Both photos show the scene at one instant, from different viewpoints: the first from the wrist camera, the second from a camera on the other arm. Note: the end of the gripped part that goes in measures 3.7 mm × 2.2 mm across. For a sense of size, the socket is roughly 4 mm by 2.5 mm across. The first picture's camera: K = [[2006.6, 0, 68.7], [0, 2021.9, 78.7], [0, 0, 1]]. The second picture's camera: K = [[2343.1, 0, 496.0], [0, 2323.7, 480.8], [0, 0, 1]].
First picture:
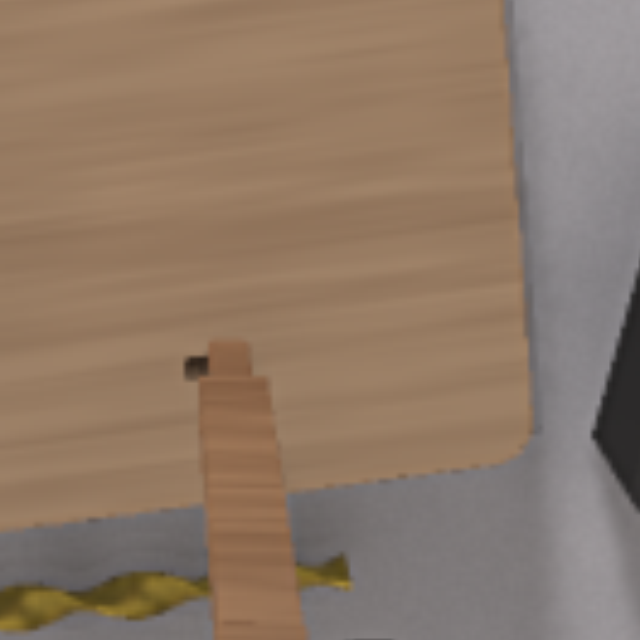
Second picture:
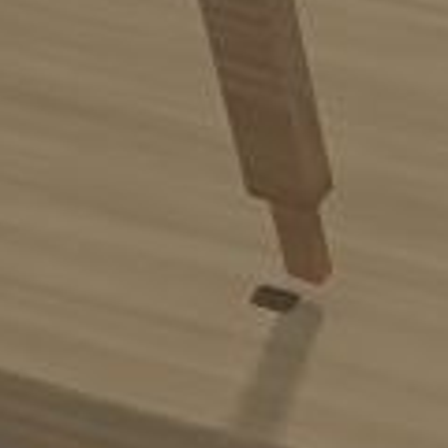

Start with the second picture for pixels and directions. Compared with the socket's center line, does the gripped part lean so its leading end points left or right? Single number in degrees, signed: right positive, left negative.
+3
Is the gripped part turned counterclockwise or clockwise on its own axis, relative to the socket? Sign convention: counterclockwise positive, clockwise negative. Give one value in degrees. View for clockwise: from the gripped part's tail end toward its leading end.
-8
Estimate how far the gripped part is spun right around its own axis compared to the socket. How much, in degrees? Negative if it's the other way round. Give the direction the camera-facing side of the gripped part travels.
-8
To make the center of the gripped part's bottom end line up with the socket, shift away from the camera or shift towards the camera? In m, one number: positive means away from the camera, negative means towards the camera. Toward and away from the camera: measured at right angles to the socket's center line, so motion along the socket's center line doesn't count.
-0.001
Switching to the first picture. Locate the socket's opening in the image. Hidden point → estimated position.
(204, 367)
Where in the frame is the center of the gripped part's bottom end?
(228, 349)
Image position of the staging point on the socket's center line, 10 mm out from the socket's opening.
(215, 414)
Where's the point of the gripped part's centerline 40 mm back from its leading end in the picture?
(251, 573)
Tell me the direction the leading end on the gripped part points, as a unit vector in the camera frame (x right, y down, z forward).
[0.03, -0.29, 0.96]
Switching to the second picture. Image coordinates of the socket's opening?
(275, 298)
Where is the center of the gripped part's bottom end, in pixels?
(309, 273)
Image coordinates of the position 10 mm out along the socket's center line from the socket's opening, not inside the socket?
(260, 217)
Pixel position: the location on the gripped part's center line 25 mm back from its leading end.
(256, 45)
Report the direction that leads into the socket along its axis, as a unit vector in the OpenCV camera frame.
[0.04, 0.60, 0.80]
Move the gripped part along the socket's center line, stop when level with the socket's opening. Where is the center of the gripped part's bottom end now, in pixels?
(311, 286)
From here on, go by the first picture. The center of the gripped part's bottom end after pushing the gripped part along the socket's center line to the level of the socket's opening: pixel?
(226, 342)
